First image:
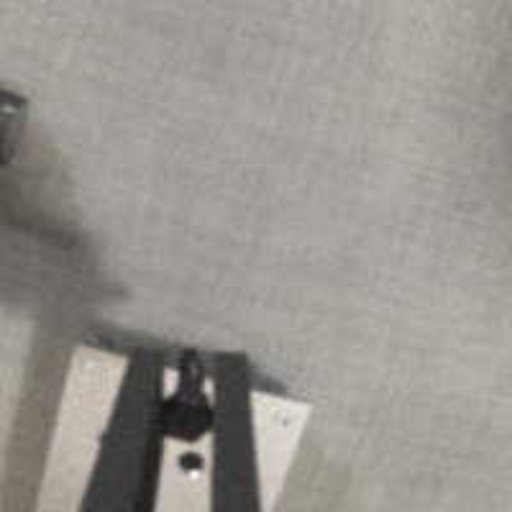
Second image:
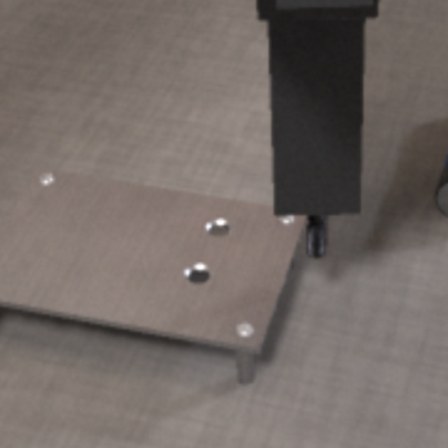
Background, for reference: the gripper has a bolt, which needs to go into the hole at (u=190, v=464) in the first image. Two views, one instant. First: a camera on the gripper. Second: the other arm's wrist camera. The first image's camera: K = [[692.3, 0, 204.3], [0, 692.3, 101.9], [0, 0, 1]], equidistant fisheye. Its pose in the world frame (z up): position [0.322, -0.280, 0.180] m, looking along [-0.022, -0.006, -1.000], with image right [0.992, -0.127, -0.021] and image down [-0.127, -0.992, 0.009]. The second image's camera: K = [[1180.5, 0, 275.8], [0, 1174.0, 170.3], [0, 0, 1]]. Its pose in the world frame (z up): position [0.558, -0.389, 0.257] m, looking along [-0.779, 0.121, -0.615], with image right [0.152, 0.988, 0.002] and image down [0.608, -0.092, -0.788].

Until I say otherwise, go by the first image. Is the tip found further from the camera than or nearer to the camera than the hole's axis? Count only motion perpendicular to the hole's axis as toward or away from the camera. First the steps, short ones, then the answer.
The first image: tip at [192, 357], hole at [190, 464]
The second image: tip at [316, 252], hole at [198, 274]
Let g be the gap along the axis, d the offset away from the first image's camera, and s the offset to the right in the first image
s ≈ -1.8 mm
In the first image it looks -24.8 mm out along the axis: 0.51 g + 0.86 d + 0.01 s = -24.8
In the second image it looks 4.4 mm out along the axis: 0.73 g + 0.1 d - 0.67 s = 4.4
Solving: g = 9.1 mm, d = -34.2 mm
Answer: nearer

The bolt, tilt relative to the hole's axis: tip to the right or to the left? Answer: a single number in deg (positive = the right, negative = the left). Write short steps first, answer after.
Tip at [192, 357]
30 mm back along its center line: [186, 414]
If it were straight, that would be at [186, 414]
The difference has a component of 0.0 px to the right
At about 5.3 px/mm, that's 0.0 / 5.3 = 0.0 mm
Its back end leans asin(0.0 / 30) = 0° that way
Answer: 0
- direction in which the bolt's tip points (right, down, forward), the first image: [0.02, -0.01, 1.00]
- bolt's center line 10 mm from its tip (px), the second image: [316, 225]
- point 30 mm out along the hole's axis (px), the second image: [194, 195]
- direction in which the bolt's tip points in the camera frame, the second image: [0.00, 0.79, 0.62]
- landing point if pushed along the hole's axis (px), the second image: [315, 274]
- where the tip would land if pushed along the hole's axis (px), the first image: [194, 344]
